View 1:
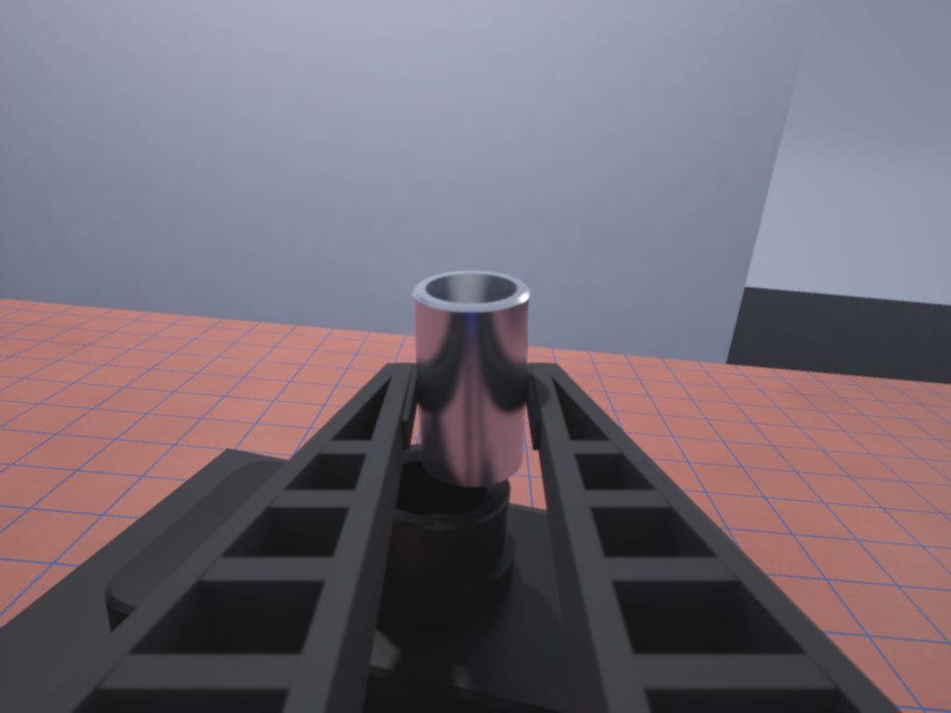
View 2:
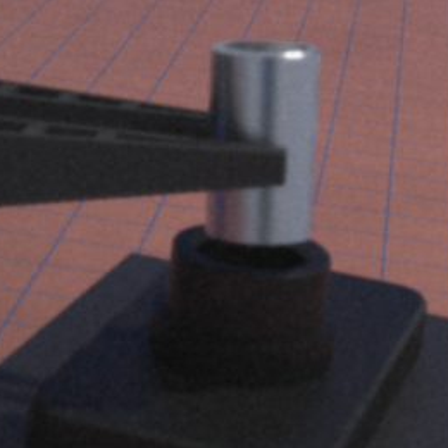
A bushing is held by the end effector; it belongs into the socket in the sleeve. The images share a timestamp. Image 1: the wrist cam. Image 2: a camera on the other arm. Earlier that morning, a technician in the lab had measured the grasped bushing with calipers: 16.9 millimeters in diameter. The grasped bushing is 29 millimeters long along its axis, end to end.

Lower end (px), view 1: (471, 454)
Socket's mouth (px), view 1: (434, 479)
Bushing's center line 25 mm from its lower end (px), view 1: (471, 312)
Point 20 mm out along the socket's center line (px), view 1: (442, 367)
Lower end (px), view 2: (259, 231)
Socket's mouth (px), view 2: (252, 247)
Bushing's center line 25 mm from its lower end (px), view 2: (264, 71)
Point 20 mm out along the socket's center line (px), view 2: (266, 126)
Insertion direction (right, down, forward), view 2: [-0.11, 0.96, 0.24]
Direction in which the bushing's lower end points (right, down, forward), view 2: [-0.03, 0.99, 0.15]
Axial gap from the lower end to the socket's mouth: 4.6 mm
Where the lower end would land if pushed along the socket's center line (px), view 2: (256, 260)
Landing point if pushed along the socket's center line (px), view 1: (469, 479)
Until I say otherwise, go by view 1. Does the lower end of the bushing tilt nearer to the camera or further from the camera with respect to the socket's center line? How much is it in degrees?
Further, 5.2°
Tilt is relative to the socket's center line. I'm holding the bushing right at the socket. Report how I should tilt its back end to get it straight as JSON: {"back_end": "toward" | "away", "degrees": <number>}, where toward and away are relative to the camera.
{"back_end": "away", "degrees": 5.2}
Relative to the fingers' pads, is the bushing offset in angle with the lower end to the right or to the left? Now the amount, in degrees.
0.0°
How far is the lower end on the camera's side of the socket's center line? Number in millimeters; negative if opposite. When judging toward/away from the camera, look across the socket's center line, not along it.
-1.1
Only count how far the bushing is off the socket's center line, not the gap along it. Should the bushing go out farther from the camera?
No
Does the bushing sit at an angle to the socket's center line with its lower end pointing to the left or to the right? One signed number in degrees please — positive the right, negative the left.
4.8
